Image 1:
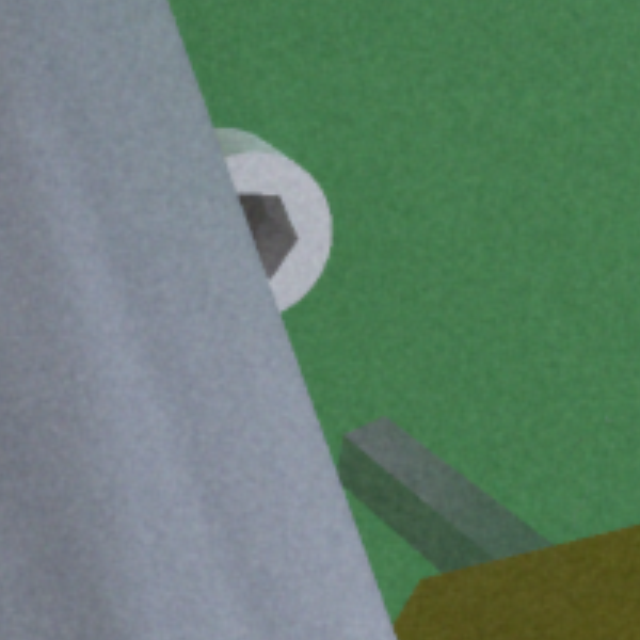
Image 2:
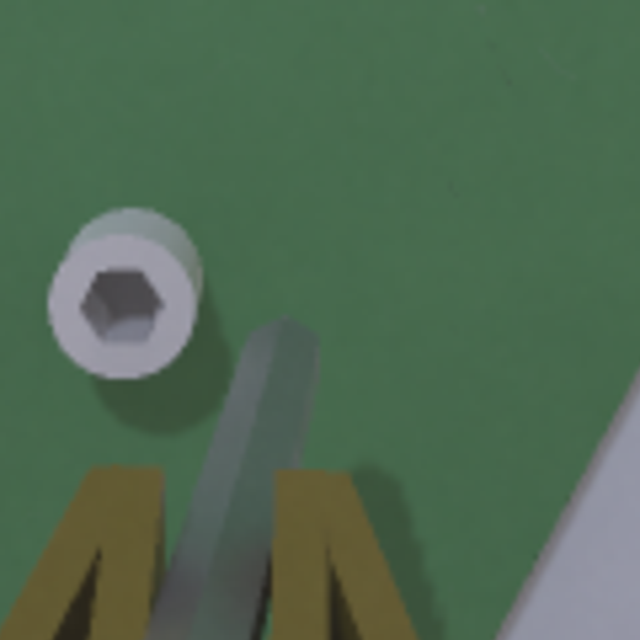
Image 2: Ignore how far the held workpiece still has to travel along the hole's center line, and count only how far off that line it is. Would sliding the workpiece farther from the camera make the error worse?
No
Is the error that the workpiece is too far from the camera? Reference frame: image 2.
No
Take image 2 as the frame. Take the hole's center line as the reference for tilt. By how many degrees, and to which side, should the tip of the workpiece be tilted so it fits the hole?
3° to the left
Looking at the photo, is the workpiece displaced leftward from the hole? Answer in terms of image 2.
No
